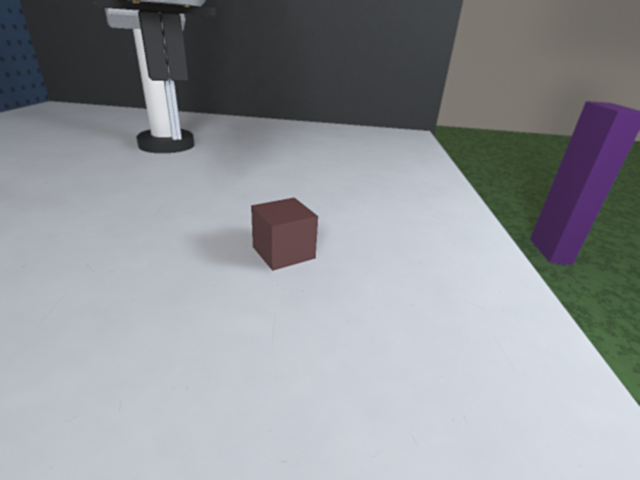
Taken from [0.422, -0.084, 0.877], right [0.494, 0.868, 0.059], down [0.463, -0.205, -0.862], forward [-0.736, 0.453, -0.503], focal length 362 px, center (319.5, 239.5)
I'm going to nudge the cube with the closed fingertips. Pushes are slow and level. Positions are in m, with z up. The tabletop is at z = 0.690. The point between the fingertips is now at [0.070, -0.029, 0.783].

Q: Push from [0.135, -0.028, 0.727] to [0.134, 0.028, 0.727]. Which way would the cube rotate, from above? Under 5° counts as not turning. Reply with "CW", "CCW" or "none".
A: CW
